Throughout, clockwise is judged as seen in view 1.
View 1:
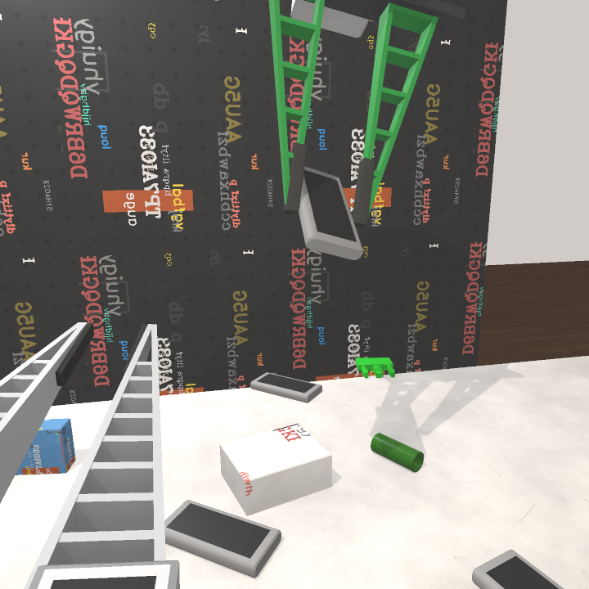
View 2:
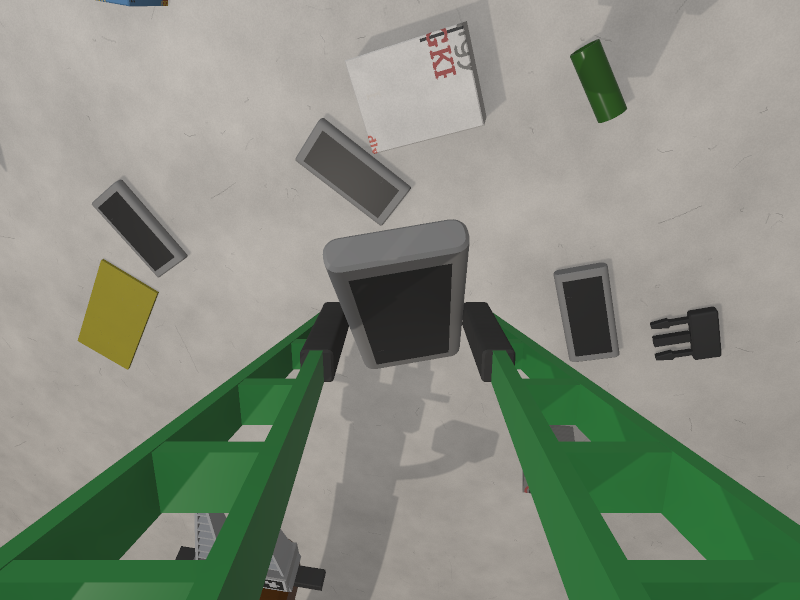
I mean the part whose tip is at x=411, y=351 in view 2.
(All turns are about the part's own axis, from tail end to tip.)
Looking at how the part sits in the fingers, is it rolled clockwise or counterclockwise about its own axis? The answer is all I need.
clockwise
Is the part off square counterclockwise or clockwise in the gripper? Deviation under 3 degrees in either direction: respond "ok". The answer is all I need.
clockwise
